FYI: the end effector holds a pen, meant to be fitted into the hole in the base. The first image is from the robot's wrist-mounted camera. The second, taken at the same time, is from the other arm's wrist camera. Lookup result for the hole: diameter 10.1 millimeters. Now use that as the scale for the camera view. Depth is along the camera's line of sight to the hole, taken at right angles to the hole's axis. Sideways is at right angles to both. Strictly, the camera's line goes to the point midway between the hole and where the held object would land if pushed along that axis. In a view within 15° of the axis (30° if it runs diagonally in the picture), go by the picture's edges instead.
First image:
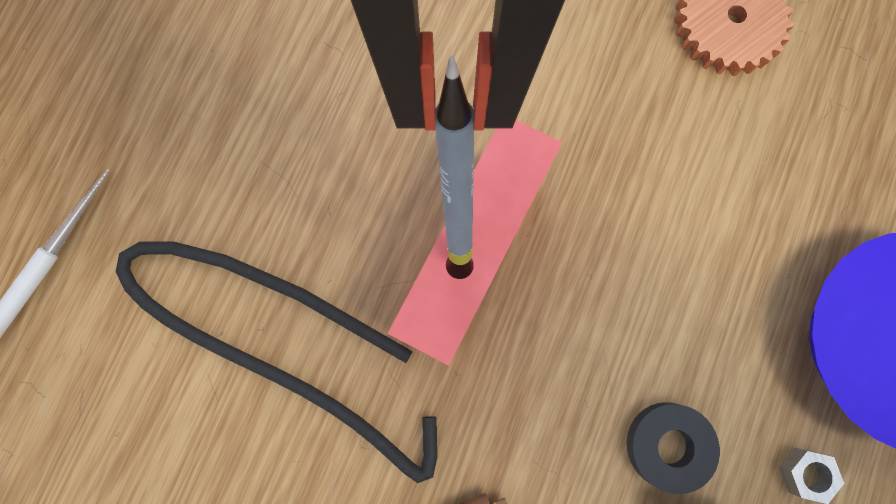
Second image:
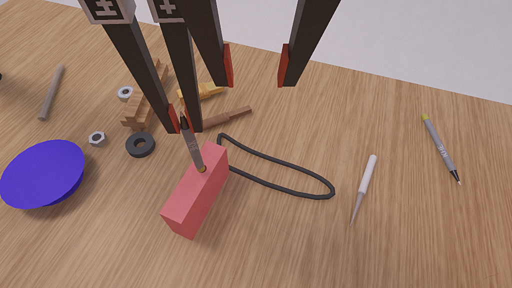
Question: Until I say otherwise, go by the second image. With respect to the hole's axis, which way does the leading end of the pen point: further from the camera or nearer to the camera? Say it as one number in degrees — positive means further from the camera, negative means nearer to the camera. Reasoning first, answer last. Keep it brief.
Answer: If it were straight, the pen would be seen about 30° from end-on
It's seen about 21° from end-on
Its top leans 30 - 21 = 9° nearer to the camera, so its leading end points further from the camera
Final answer: 9

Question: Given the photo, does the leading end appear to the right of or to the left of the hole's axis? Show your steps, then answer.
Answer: Leading end at x=200, y=168, hole at x=201, y=168
Gap along the axis ≈ 5.3 mm
Pushed straight in, it lands at x=201, y=171
Its miss has a component of 1.0 px to the left
Scale that way ≈ 0.98 px/mm
Offset = 1.0 / 0.98 = 1.0 mm
Final answer: left

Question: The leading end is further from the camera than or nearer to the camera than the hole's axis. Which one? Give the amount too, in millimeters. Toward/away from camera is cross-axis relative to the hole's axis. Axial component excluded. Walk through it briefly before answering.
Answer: Leading end at x=200, y=168, hole at x=201, y=168
Gap along the axis ≈ 5.3 mm
Pushed straight in, it lands at x=201, y=171
Its miss has a component of 2.5 px nearer to the camera
Scale that way ≈ 0.84 px/mm
Offset = 2.5 / 0.84 = 3.0 mm
Final answer: 3.0 mm nearer
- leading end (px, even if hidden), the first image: x=460, y=254
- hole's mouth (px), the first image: x=459, y=265
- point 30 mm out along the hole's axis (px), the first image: x=461, y=252
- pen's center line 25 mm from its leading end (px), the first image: x=459, y=229
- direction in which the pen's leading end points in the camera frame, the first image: [0.03, 0.32, 0.95]
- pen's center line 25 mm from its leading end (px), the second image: x=197, y=159
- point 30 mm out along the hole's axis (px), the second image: x=197, y=153
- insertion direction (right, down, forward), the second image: [-0.01, 0.56, 0.83]
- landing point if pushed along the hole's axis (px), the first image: x=459, y=256

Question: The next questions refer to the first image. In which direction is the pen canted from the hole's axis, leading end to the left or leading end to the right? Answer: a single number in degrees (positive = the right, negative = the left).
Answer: 2
